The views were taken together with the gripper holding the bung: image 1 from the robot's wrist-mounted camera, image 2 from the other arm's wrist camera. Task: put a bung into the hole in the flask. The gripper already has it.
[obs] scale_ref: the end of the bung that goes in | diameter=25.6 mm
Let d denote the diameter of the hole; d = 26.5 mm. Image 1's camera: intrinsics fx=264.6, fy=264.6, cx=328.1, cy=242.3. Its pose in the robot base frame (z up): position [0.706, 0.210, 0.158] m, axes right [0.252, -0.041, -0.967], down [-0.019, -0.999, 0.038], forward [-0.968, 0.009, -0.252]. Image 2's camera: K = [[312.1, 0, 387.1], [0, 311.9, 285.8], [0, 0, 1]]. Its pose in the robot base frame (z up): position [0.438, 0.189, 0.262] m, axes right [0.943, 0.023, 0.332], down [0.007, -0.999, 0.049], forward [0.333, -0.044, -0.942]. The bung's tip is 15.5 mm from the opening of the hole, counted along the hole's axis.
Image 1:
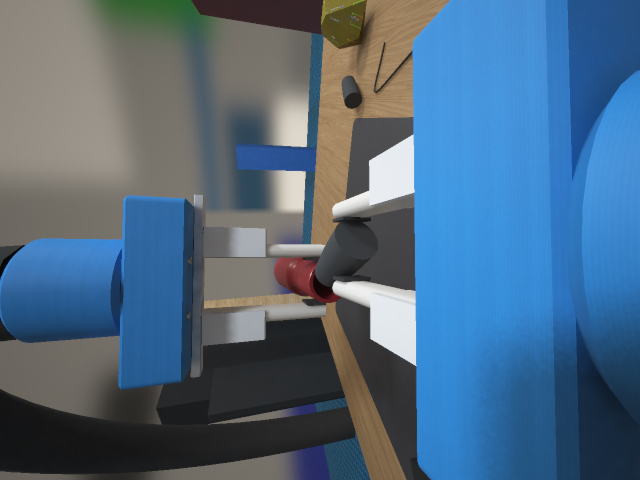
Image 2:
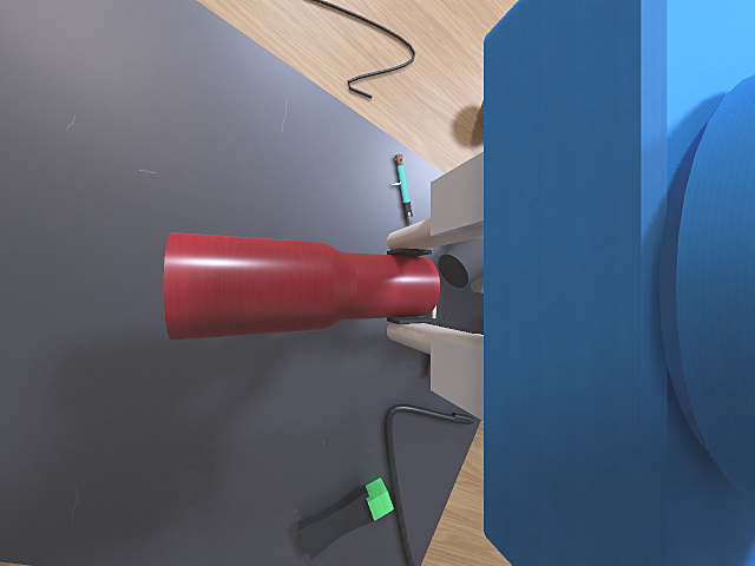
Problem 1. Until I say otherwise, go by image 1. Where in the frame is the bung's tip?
(329, 272)
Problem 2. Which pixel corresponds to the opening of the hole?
(329, 281)
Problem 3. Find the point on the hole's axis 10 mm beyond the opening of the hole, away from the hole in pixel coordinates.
(334, 283)
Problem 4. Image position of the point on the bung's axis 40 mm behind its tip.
(354, 242)
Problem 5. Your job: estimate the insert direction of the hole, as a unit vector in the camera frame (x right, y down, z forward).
[-0.38, 0.02, 0.92]
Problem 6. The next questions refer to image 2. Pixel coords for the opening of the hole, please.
(422, 286)
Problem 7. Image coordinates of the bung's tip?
(452, 271)
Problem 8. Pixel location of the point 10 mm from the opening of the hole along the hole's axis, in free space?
(437, 286)
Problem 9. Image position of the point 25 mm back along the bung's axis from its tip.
(481, 250)
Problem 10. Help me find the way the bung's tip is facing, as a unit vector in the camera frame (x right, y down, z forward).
[-0.75, 0.51, -0.41]
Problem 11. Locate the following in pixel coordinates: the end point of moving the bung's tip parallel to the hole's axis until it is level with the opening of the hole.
(429, 270)
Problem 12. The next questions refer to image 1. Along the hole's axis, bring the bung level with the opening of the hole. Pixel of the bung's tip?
(321, 271)
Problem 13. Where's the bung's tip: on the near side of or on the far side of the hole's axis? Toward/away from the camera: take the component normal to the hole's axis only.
Near side
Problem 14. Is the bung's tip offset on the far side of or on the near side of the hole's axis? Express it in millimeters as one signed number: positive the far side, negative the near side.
-8.3
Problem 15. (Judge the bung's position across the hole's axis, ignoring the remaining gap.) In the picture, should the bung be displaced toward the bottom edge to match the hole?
Yes
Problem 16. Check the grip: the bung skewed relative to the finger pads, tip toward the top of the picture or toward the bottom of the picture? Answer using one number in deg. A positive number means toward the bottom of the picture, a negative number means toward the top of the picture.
+30.8
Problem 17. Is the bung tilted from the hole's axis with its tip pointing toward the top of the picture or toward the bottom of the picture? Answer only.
Down
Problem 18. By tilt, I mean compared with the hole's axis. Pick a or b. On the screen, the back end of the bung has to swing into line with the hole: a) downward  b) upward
a
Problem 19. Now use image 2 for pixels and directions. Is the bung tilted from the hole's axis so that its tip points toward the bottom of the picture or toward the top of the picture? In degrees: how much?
Down, 30.8°
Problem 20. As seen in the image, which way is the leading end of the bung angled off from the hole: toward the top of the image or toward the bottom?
bottom
